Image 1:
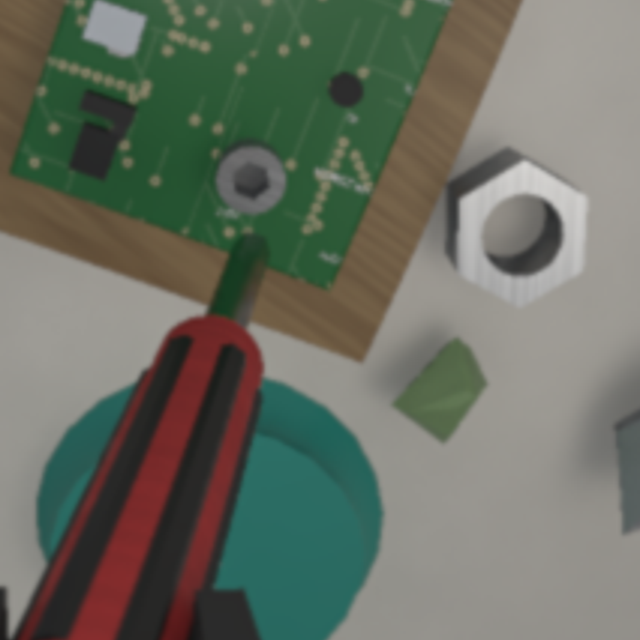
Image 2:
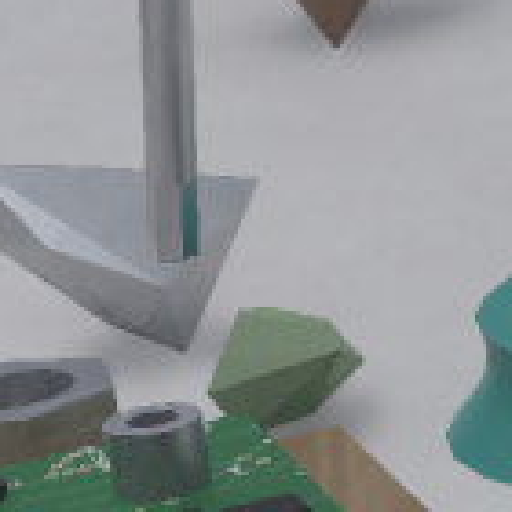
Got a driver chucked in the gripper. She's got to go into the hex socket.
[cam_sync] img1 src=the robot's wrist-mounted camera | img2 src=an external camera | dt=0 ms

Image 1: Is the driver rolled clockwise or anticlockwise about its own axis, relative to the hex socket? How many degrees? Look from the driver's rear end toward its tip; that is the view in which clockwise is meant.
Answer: 6° anticlockwise
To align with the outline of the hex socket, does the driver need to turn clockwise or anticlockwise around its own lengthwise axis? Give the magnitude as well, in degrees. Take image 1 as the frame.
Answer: 6° clockwise
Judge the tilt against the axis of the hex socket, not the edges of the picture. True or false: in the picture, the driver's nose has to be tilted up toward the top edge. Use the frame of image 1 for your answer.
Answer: False
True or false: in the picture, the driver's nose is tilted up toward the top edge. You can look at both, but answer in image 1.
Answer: True
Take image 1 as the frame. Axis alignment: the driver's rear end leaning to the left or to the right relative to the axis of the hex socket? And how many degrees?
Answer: 8° left
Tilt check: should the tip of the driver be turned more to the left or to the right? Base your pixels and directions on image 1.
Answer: left
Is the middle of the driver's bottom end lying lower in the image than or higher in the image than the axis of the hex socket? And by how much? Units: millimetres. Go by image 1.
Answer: 6.8 mm lower
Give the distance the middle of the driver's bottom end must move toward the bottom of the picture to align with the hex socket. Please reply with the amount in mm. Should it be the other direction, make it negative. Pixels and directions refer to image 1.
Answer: -6.8
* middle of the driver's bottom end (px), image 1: (252, 248)
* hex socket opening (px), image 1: (251, 180)
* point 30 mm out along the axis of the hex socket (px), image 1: (255, 226)
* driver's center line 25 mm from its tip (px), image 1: (230, 309)
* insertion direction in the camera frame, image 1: [0.12, -0.39, 0.91]
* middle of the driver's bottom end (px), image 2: (174, 254)
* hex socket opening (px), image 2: (152, 419)
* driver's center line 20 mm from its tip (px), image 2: (168, 96)
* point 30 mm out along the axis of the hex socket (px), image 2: (111, 182)
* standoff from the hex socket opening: 19.0 mm
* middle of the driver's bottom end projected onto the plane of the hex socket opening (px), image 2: (198, 403)
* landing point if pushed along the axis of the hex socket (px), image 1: (250, 217)
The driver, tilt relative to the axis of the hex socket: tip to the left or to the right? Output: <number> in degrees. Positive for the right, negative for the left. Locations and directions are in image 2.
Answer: -7
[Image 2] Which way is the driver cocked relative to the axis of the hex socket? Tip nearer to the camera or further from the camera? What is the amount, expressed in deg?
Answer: 5° further
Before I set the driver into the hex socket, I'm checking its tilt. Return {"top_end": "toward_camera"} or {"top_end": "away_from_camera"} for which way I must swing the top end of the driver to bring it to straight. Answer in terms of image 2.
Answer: {"top_end": "away_from_camera"}
